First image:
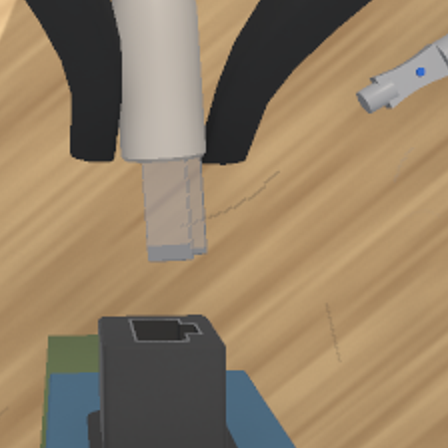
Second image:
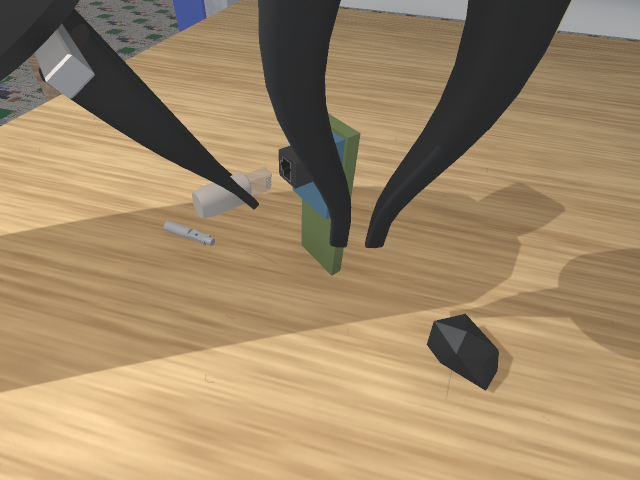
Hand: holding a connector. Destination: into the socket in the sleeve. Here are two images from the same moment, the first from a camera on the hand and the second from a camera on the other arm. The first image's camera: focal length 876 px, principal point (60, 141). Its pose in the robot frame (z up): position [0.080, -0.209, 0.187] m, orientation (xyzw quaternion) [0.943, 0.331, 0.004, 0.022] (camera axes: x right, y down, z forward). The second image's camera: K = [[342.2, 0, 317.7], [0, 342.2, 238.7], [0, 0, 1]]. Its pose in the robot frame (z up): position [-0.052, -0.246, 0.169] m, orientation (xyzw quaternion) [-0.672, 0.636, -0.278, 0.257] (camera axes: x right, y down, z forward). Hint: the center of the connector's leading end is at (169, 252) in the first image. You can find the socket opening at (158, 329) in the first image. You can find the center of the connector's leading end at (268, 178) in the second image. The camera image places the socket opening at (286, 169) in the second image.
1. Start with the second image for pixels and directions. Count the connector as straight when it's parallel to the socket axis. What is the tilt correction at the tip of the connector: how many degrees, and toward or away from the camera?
4° toward the camera
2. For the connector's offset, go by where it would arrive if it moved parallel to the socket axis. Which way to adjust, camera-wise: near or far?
Near.
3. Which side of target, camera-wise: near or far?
Far.
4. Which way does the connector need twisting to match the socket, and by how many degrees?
Counterclockwise, 5°
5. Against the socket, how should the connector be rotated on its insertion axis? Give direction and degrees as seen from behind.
Anticlockwise 5°
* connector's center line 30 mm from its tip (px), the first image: (156, 56)
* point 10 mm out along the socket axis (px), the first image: (157, 263)
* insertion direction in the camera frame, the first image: [0.02, 1.00, 0.04]
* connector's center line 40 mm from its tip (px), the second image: (202, 203)
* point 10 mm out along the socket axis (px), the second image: (271, 175)
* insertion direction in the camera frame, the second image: [0.79, -0.41, 0.45]
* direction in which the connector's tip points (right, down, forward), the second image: [0.75, -0.41, 0.52]
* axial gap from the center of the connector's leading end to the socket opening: 11.1 mm
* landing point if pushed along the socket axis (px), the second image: (284, 172)
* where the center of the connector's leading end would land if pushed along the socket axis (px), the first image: (170, 324)
